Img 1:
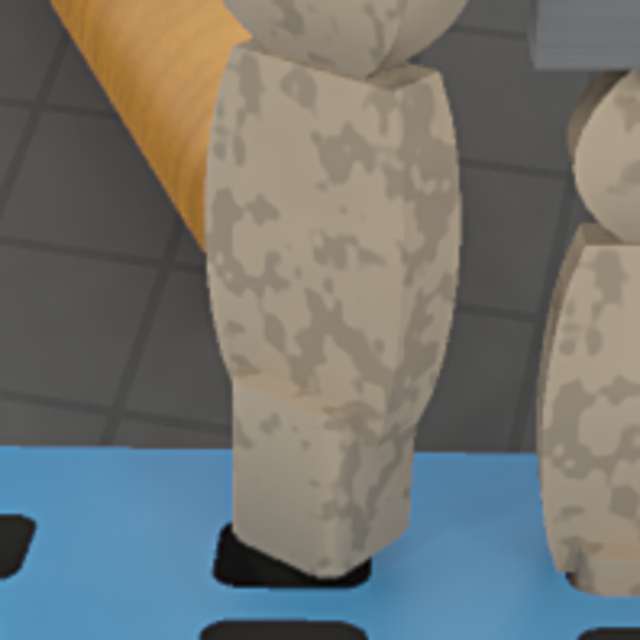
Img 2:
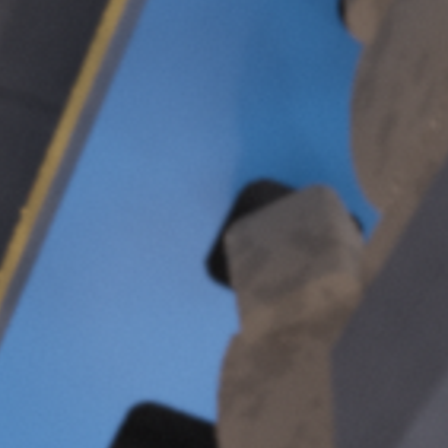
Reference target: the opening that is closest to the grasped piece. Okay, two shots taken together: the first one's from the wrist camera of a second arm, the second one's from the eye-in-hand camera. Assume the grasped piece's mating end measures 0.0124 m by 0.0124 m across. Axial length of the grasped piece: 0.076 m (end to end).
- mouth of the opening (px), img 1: [293, 552]
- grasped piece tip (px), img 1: [320, 531]
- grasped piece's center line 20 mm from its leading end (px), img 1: [326, 324]
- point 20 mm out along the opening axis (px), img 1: [293, 339]
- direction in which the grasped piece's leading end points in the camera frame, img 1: [0.01, 0.77, 0.63]
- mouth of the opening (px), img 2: [283, 249]
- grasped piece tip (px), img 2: [299, 246]
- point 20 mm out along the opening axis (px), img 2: [286, 366]
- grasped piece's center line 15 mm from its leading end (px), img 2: [318, 336]
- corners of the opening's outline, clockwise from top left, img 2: [249, 168], [374, 222], [315, 324], [194, 276]
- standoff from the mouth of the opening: 2.4 mm
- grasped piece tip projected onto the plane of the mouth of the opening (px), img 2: [299, 233]
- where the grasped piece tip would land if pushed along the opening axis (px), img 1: [320, 556]

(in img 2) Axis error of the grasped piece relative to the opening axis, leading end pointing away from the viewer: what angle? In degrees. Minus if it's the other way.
-1

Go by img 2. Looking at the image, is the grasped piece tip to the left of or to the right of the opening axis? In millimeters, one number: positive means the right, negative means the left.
1.7

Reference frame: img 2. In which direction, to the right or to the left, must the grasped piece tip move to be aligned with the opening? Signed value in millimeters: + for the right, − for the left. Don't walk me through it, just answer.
-1.7

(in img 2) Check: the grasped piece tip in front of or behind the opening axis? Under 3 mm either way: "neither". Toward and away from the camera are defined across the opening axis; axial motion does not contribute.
neither

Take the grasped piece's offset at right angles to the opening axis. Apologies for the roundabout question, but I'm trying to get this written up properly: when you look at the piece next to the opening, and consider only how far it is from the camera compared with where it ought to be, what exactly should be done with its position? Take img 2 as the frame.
Move it farther from the camera

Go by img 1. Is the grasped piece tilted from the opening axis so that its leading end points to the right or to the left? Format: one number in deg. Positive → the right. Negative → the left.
-1

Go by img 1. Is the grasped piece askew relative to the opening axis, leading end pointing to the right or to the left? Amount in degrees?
1 deg left
